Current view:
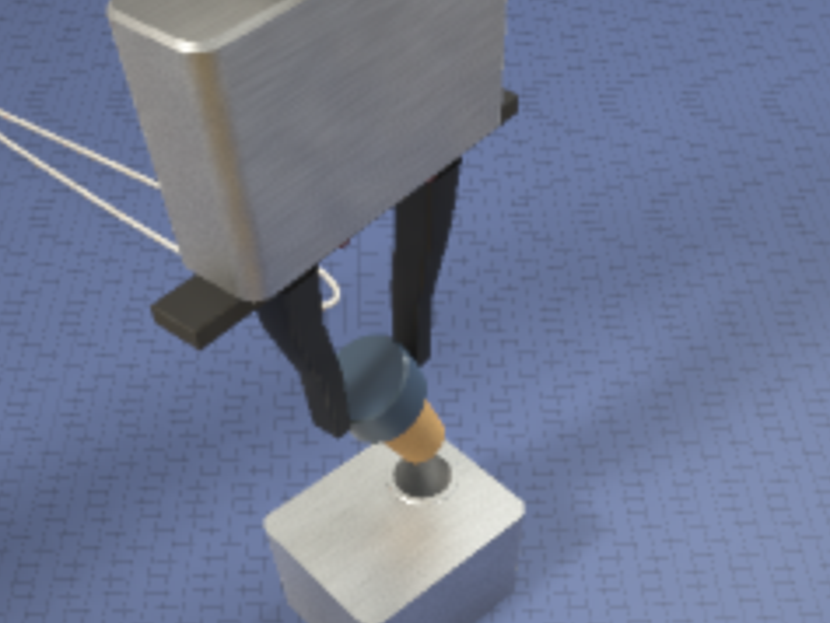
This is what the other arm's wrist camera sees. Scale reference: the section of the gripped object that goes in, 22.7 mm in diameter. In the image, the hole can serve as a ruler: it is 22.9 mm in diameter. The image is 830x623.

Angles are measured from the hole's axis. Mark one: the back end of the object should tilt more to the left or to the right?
right

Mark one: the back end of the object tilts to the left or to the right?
left

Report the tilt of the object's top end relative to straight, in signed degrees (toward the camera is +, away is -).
+13.5°

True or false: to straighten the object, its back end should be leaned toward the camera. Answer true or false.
false
